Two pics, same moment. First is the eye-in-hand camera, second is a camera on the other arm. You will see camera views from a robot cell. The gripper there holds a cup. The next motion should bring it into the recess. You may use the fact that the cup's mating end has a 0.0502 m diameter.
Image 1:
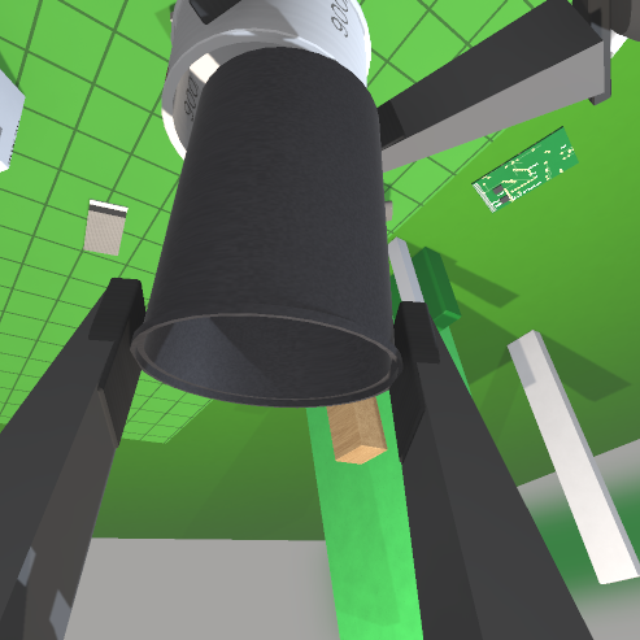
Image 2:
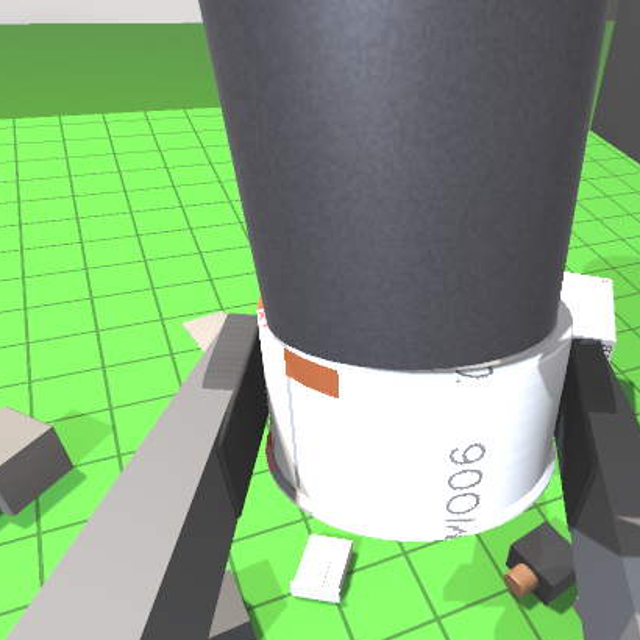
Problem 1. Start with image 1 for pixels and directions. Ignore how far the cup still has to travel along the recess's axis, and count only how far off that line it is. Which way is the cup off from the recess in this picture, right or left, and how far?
Right, 6.5 mm
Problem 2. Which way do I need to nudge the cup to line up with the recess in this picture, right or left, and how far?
Left, 6.5 mm
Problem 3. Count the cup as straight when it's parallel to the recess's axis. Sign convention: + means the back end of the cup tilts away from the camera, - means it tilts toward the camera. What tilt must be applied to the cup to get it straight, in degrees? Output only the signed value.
-4.3
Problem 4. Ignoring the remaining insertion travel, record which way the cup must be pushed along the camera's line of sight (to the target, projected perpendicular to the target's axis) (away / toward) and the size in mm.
Away, 3.3 mm
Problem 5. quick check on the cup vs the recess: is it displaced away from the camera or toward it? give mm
toward the camera, 3.3 mm
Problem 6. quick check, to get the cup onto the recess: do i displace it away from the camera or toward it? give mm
away from the camera, 3.3 mm
